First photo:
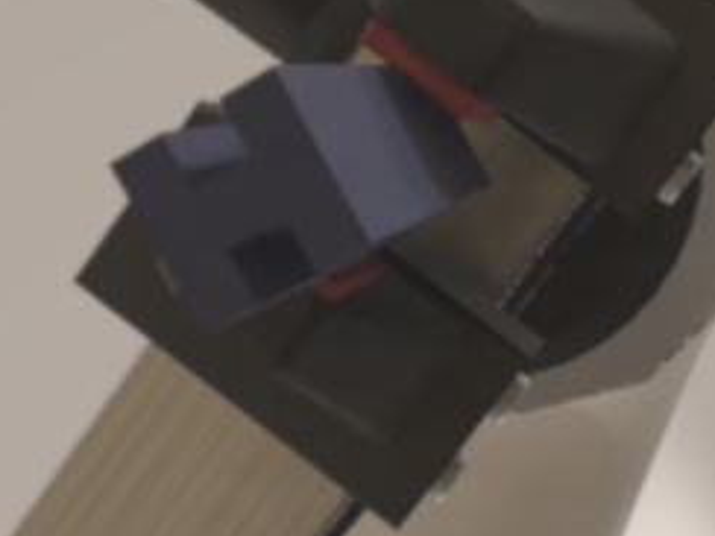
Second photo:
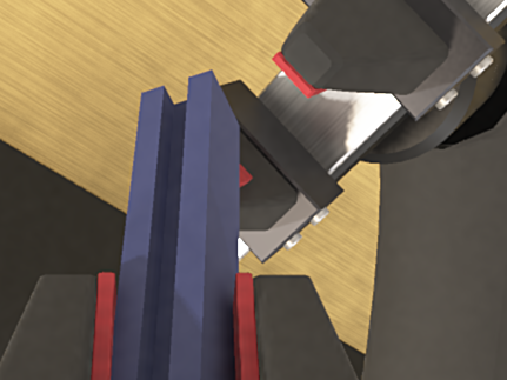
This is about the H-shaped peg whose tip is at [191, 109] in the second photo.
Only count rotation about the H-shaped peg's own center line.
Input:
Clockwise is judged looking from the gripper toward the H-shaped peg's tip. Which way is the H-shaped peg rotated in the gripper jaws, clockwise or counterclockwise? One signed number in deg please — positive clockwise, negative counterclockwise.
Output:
-24
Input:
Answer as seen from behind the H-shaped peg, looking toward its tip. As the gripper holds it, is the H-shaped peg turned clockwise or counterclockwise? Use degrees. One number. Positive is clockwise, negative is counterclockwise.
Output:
-24
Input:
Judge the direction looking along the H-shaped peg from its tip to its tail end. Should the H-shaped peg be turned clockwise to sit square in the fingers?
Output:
No
